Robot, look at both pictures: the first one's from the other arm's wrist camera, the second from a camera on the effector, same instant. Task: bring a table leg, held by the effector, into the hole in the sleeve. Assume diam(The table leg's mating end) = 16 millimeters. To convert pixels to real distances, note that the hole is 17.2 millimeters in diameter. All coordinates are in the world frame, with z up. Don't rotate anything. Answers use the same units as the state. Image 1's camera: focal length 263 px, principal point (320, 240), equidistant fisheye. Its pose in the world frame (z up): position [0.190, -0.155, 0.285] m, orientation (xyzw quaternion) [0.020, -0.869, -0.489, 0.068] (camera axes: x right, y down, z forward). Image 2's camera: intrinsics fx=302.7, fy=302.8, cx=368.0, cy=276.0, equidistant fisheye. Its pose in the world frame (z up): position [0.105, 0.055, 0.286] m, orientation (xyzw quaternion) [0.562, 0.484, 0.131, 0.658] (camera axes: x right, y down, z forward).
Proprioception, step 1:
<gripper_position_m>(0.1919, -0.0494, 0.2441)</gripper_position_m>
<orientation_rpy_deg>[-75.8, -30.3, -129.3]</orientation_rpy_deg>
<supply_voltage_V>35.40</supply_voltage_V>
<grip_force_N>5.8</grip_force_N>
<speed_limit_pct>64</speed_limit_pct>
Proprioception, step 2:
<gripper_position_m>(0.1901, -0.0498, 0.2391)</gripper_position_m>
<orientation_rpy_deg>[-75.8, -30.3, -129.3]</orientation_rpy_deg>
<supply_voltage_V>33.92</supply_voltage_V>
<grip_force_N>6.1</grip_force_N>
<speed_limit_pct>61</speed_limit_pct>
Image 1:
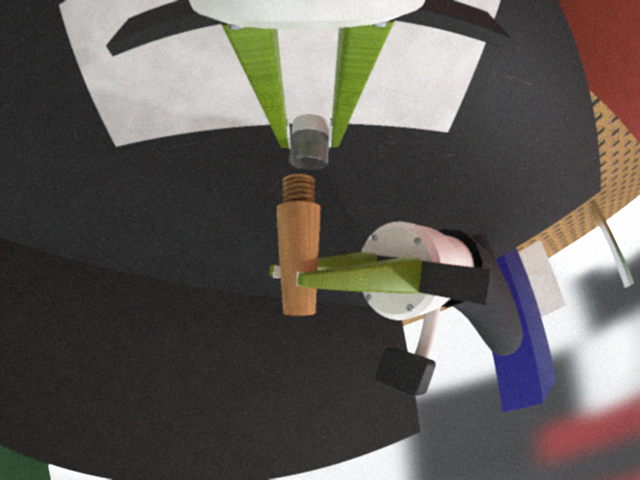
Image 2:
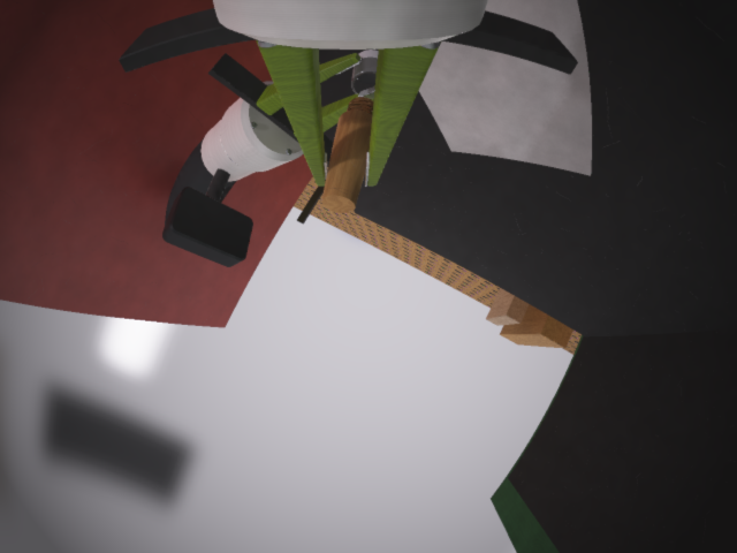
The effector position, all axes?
(0.1901, -0.0498, 0.2391)
